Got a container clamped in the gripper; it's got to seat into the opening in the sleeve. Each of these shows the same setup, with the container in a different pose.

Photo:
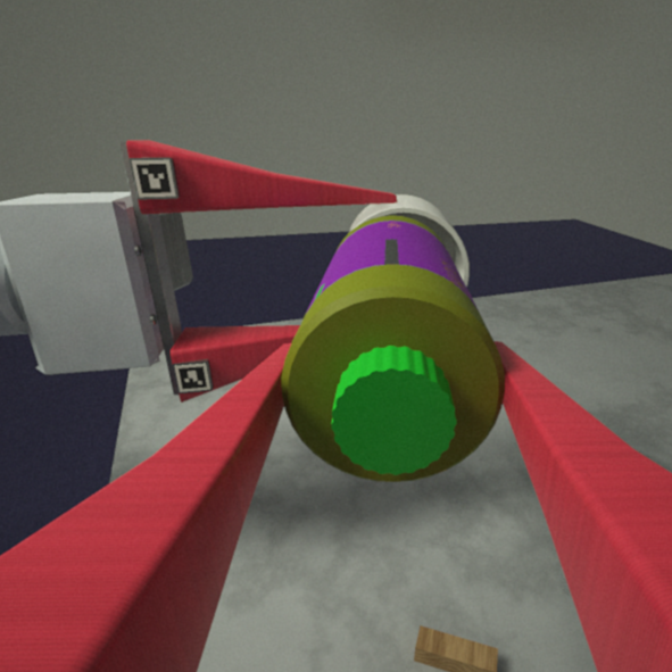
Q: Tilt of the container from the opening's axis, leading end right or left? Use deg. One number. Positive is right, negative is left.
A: 0
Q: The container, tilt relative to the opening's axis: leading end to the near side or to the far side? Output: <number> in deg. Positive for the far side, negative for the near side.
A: 0
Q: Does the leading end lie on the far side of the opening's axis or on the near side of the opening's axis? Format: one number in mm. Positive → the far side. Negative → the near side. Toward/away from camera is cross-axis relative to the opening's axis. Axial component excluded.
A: -4.2
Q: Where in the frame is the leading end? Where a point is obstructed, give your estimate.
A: (392, 275)
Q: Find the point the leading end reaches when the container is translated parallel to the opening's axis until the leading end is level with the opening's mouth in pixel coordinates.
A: (392, 267)
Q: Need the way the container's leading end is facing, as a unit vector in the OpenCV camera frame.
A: [-0.01, -0.38, 0.93]

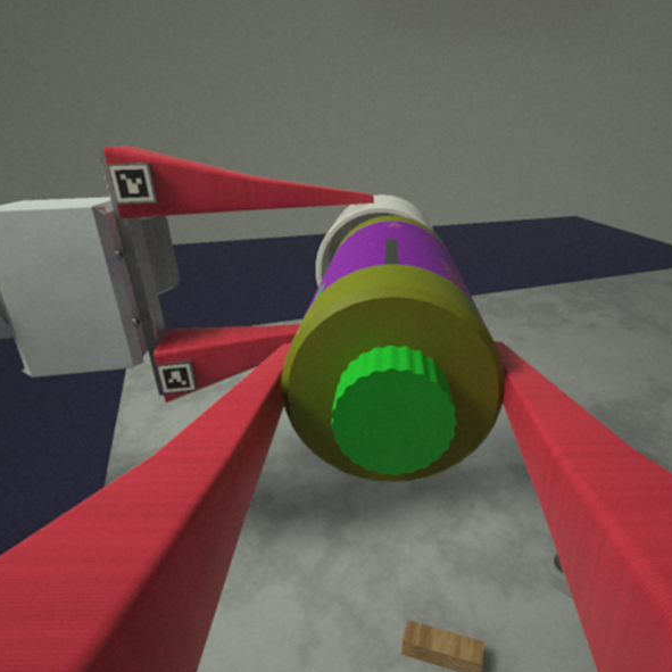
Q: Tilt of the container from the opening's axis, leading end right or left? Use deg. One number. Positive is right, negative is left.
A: 0
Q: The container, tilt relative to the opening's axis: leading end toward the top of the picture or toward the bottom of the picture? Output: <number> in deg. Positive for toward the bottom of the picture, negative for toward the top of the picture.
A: 0
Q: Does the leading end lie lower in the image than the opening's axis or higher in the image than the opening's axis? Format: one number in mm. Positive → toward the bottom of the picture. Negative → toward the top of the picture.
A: -4.5
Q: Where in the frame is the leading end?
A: (392, 275)
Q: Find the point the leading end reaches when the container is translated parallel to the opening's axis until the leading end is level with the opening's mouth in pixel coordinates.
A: (392, 265)
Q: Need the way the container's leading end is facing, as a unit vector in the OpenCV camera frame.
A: [-0.01, -0.38, 0.93]

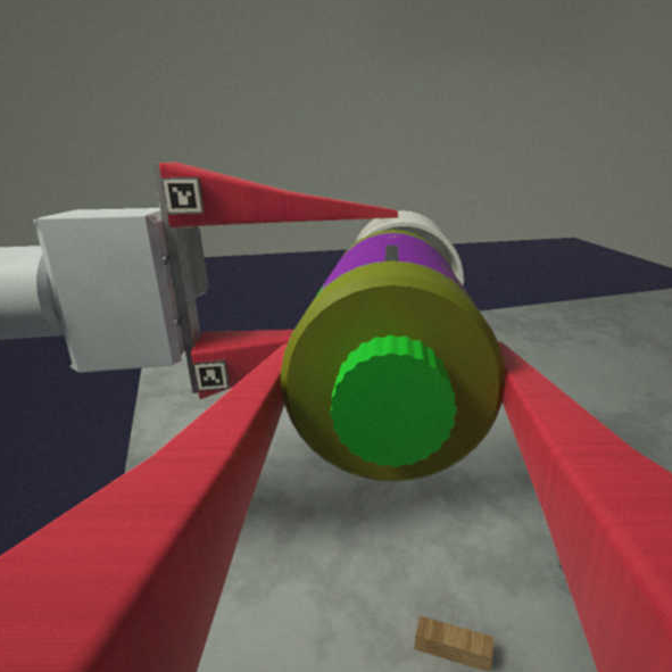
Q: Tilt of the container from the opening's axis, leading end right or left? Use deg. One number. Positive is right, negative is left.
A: 0
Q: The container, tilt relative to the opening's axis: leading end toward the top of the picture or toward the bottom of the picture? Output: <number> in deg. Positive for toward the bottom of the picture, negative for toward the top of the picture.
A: 2
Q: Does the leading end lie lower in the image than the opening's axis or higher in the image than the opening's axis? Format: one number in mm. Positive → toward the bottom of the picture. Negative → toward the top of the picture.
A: -6.1
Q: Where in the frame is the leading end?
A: (392, 289)
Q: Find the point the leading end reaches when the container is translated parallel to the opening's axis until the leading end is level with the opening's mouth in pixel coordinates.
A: (392, 271)
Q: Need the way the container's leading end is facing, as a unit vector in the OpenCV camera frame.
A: [-0.01, -0.30, 0.95]

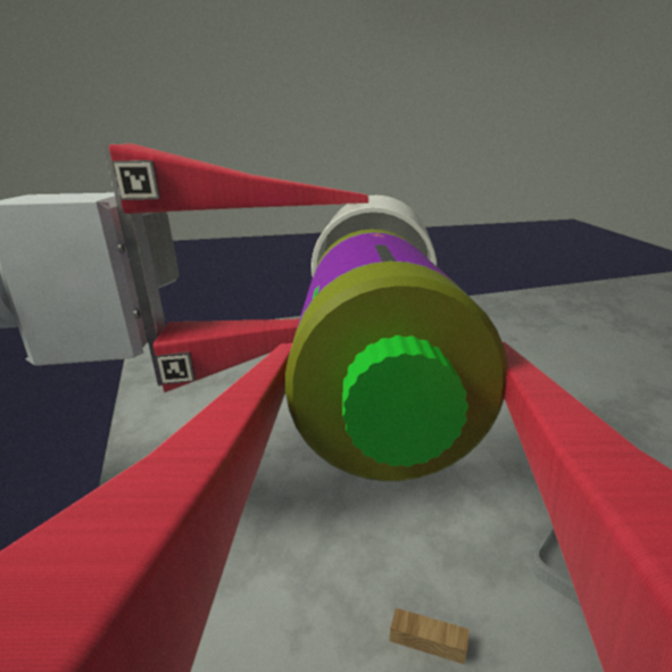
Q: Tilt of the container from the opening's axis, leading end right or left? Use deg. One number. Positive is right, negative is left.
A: -5
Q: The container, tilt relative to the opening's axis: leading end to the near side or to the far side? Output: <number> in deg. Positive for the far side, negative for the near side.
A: 5
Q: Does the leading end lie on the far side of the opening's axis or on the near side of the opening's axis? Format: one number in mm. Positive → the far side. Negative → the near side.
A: 0.8
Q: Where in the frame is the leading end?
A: (372, 289)
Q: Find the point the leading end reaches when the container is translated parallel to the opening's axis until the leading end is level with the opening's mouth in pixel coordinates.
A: (374, 272)
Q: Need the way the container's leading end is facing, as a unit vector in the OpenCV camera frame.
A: [-0.11, -0.30, 0.95]

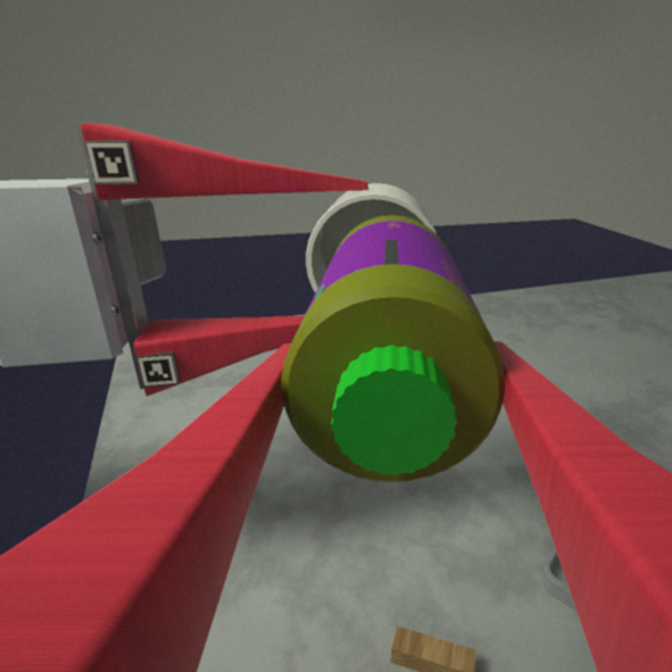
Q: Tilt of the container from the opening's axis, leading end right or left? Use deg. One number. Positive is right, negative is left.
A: 0
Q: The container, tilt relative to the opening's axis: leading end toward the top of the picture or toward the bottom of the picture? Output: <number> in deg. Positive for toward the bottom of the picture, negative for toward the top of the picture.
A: 0
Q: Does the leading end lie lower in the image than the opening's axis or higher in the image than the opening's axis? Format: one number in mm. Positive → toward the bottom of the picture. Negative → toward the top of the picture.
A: 2.8
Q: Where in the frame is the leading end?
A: (392, 275)
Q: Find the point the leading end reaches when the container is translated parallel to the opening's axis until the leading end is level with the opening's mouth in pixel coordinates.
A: (392, 269)
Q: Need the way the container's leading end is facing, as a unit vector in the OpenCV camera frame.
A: [-0.01, -0.38, 0.93]

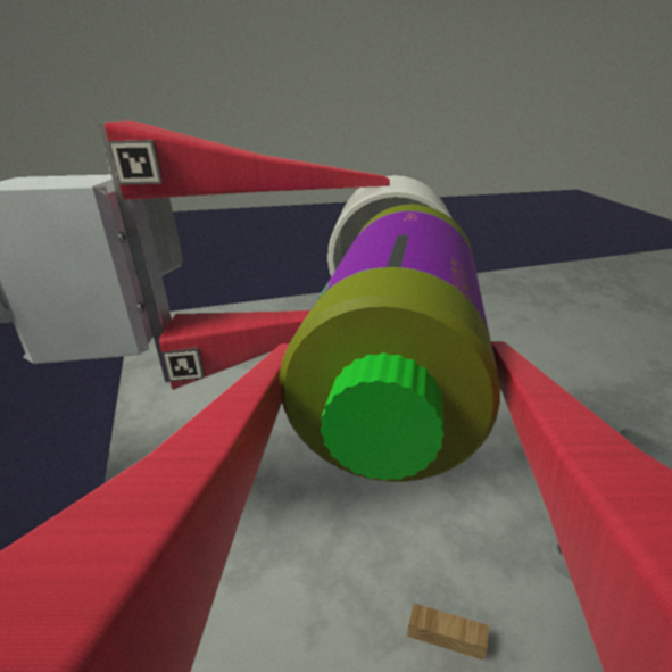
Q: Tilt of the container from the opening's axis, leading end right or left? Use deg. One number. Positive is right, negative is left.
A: 6
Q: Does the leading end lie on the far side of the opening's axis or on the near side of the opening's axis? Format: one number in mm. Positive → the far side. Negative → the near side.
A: -1.6
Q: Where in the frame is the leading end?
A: (412, 264)
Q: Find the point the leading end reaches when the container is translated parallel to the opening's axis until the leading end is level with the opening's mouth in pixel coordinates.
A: (410, 256)
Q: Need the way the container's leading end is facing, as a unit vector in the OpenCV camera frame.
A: [0.09, -0.43, 0.90]

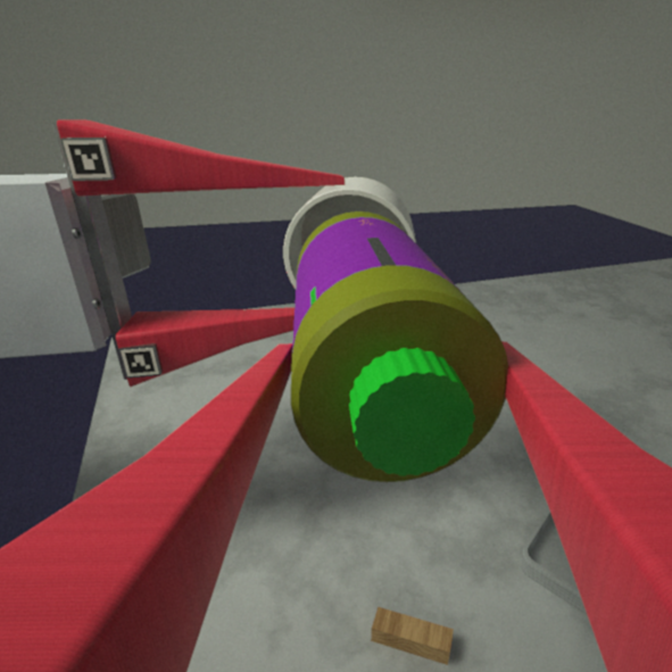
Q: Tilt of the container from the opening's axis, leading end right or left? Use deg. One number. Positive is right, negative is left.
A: -9
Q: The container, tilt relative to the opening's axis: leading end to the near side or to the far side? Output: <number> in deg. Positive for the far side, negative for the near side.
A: 3
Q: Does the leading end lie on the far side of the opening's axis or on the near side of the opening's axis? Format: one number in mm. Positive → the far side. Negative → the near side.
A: 0.4
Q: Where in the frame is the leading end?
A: (359, 272)
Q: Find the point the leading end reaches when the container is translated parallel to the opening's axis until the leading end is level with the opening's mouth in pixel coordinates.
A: (361, 261)
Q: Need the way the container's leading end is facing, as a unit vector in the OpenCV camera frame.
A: [-0.18, -0.39, 0.90]
